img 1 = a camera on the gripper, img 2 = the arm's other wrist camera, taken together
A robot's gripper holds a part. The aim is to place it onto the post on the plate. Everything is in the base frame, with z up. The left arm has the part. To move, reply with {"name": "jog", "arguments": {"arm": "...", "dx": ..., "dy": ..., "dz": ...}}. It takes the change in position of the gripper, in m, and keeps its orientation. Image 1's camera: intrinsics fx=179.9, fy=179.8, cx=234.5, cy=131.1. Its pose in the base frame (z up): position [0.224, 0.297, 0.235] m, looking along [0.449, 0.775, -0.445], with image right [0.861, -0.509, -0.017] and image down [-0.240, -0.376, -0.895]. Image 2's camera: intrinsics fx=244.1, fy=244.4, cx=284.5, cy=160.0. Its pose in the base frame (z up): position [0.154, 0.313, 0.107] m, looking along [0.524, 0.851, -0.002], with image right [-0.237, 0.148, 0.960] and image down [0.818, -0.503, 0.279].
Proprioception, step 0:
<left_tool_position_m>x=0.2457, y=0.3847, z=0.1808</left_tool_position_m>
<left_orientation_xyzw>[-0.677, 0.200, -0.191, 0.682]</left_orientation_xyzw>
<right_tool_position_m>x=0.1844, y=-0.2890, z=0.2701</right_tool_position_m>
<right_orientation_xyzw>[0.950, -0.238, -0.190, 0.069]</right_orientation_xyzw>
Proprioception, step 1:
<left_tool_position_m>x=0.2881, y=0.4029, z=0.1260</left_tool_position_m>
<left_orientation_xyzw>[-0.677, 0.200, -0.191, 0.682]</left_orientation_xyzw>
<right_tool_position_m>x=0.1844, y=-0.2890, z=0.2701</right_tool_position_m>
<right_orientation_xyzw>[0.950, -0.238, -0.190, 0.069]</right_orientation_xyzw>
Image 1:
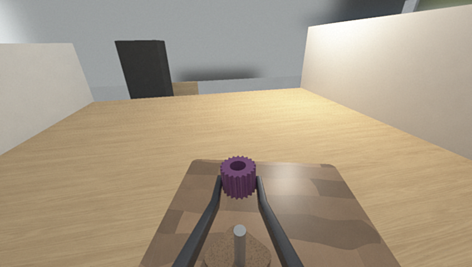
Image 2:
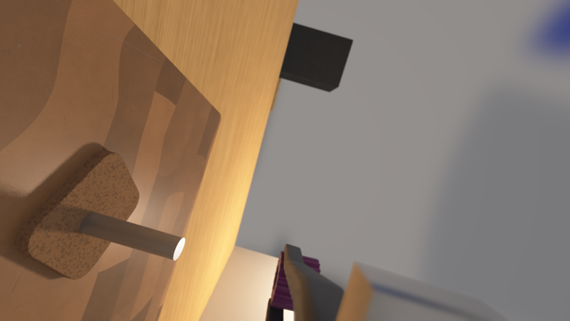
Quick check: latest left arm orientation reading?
[-0.677, 0.200, -0.191, 0.682]
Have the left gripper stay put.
{"name": "jog", "arguments": {"arm": "left", "dx": 0.0000, "dy": 0.0000, "dz": 0.0000}}
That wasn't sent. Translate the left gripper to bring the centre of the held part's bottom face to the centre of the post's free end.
{"name": "jog", "arguments": {"arm": "left", "dx": 0.0000, "dy": 0.0000, "dz": -0.0592}}
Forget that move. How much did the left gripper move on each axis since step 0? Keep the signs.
x=0.0424, y=0.0182, z=-0.0548
